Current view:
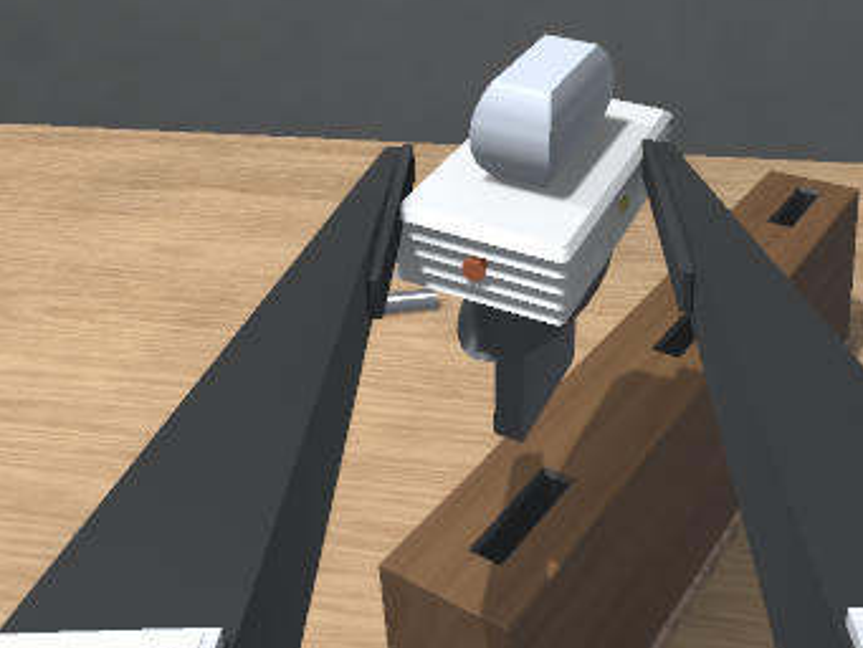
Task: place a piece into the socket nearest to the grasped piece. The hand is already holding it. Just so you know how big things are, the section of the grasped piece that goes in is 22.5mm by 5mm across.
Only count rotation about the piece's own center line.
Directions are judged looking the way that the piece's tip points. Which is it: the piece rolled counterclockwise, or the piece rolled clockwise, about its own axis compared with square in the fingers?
clockwise

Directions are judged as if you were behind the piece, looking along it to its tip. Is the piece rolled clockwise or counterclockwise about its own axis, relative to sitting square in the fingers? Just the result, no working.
clockwise
